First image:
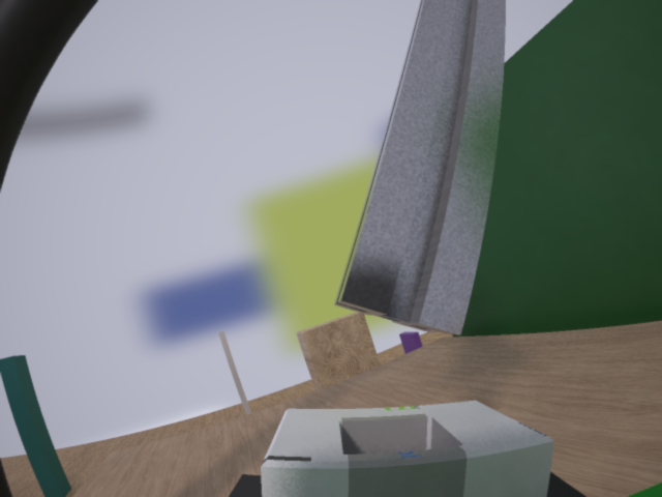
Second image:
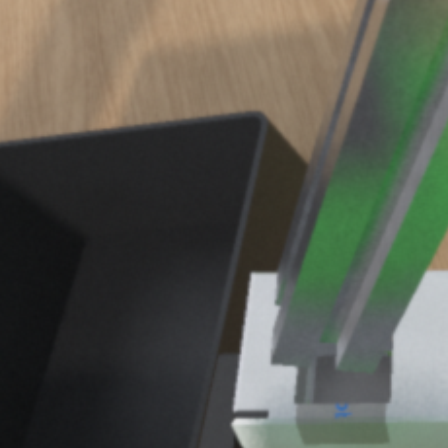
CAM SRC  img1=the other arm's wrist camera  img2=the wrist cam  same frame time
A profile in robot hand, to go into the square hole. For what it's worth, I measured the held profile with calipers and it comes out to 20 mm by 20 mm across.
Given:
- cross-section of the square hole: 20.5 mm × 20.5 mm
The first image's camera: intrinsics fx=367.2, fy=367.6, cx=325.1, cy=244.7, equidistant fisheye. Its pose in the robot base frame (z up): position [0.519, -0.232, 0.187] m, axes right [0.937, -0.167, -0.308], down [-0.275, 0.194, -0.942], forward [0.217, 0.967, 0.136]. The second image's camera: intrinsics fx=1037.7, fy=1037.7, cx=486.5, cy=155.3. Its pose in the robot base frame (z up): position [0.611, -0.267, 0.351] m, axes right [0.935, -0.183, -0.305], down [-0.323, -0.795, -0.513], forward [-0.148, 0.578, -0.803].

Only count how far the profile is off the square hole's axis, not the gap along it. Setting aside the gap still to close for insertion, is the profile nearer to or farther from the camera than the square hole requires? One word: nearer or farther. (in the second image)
nearer
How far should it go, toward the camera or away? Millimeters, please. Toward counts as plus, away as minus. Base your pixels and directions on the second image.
-1.8 mm
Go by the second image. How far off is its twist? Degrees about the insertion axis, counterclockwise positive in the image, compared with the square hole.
+2
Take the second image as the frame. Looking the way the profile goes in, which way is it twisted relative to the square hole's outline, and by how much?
Counterclockwise, 2°
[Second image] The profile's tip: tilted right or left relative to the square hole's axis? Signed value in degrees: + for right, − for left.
-16
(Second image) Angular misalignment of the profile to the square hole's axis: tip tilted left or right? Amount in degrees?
16° left
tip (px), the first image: [389, 318]
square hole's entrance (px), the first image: [394, 433]
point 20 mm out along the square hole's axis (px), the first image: [395, 331]
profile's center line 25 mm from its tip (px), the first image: [422, 192]
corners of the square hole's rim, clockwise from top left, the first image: [338, 421], [431, 416], [464, 445], [343, 454]
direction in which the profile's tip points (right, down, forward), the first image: [-0.29, 0.94, -0.19]
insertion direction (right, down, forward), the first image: [0.00, 0.98, -0.20]
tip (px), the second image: [324, 321]
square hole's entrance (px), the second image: [345, 359]
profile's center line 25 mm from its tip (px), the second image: [349, 259]
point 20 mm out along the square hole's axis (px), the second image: [334, 316]
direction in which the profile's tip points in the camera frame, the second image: [-0.30, 0.57, 0.77]
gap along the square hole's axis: 22.3 mm
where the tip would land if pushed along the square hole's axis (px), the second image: [337, 369]
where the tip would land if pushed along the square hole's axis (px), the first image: [388, 437]
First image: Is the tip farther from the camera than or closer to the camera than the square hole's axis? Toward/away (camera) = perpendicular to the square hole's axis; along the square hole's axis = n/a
closer
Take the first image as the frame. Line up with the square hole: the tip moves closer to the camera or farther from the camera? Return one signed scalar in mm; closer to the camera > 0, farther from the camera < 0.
-2.6
